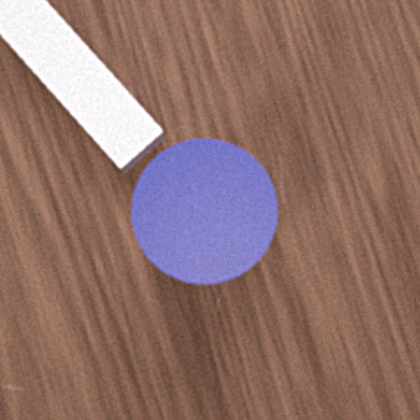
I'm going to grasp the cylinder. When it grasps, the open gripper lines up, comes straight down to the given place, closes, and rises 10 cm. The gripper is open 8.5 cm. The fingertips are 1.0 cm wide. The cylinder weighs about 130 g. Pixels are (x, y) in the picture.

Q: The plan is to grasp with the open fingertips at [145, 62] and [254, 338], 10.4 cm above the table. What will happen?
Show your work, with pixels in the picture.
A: Way in: clear.
Between the pads: nothing. They close 0.8 cm short of it.
Answer: The fingers miss it, and close on air.
